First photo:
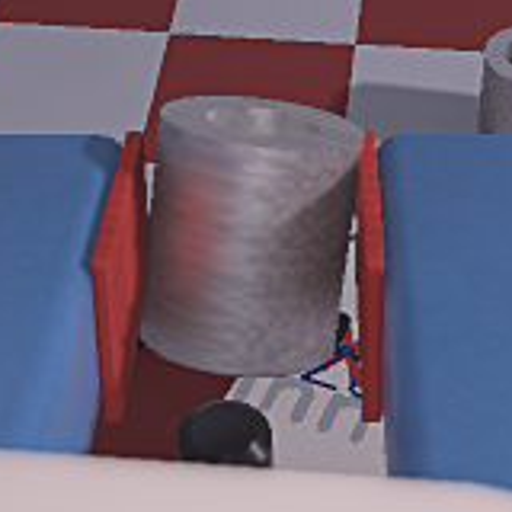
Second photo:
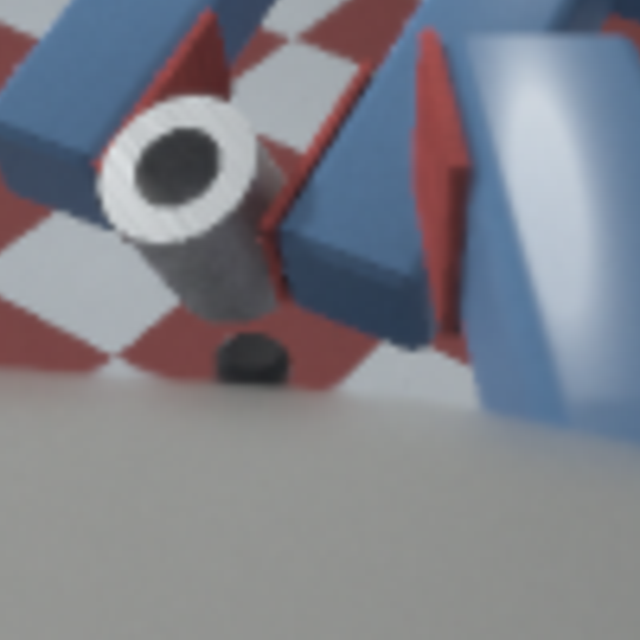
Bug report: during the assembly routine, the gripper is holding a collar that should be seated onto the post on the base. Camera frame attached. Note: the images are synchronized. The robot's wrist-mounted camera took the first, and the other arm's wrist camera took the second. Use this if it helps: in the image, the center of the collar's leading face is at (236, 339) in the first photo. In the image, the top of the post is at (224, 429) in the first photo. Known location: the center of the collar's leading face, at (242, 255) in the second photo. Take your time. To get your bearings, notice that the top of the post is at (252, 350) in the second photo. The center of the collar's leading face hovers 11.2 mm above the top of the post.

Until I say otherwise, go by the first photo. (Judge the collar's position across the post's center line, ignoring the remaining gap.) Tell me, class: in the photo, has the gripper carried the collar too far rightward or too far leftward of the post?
It has carried it too far rightward.
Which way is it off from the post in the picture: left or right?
Right
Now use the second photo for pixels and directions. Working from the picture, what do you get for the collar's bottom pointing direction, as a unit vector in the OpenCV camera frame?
[0.33, 0.52, 0.79]
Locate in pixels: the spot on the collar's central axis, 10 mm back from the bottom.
(204, 204)
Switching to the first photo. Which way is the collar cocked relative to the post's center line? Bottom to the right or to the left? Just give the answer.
Left
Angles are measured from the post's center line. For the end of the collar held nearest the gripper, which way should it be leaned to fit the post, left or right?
left
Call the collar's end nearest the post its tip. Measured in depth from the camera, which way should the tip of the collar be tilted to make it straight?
Away from the camera
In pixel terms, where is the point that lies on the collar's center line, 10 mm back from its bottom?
(252, 210)
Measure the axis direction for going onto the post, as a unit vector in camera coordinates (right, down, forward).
[0.00, 0.69, 0.72]
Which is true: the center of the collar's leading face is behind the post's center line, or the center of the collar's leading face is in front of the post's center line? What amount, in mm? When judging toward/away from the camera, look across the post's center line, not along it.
In front, 0.2 mm
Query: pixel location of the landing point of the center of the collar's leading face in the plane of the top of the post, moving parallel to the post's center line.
(241, 430)
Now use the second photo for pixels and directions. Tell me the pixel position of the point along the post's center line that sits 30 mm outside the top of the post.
(260, 93)
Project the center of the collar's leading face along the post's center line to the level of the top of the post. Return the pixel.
(240, 344)
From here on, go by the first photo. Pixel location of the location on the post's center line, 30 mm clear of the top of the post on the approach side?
(203, 153)
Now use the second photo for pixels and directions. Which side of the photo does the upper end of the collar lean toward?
The left.
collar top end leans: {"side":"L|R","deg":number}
{"side":"L","deg":20}
